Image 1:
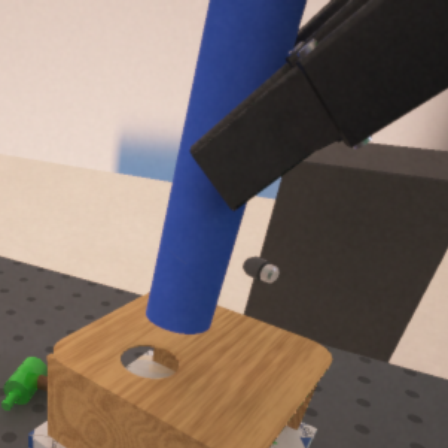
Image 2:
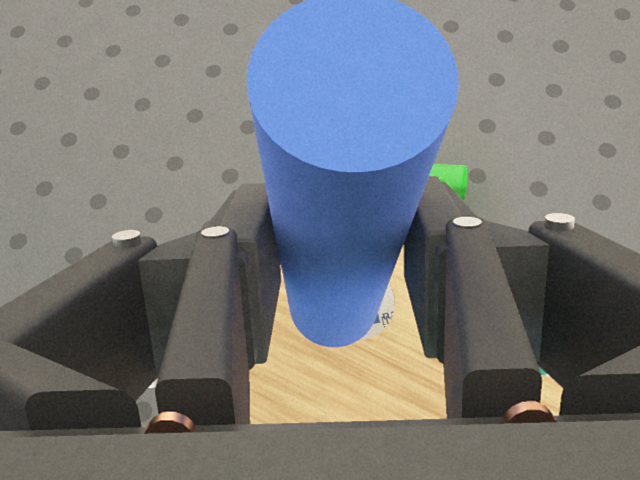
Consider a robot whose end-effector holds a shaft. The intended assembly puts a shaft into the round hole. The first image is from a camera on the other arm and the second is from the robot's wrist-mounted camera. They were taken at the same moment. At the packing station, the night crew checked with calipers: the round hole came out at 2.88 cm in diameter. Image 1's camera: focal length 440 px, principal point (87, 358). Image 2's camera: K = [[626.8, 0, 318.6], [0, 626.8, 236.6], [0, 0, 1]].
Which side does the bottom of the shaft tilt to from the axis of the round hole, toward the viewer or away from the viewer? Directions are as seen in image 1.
Toward

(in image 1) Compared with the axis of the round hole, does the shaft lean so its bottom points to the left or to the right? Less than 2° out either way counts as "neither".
Left

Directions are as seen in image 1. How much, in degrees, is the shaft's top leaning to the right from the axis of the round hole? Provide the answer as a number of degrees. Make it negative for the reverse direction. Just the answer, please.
3

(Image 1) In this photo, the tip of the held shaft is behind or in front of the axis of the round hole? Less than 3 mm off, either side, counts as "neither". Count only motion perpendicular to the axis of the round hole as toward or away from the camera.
In front

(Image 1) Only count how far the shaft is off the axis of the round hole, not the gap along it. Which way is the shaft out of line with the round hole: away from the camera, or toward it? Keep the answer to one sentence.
It is out of line toward the camera.

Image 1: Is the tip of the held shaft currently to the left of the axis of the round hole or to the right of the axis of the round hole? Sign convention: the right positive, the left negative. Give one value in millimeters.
9.4

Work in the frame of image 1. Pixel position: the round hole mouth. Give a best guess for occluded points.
(150, 359)

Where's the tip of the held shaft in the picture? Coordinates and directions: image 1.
(177, 318)

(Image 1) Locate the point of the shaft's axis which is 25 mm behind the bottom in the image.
(191, 262)

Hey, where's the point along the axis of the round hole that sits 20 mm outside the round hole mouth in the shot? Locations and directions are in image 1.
(155, 323)

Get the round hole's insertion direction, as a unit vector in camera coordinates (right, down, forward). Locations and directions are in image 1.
[-0.05, 0.83, 0.56]

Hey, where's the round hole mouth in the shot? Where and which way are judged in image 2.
(355, 301)

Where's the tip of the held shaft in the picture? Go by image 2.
(333, 303)

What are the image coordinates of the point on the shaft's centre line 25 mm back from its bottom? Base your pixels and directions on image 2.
(335, 280)

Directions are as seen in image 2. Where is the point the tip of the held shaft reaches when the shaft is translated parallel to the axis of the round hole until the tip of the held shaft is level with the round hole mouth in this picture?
(335, 326)

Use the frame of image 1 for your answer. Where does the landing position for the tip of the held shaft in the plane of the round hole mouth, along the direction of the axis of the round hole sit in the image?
(168, 371)

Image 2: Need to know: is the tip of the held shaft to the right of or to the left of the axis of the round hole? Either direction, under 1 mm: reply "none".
Left

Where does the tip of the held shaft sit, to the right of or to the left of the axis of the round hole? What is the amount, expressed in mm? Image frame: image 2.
7.4 mm left
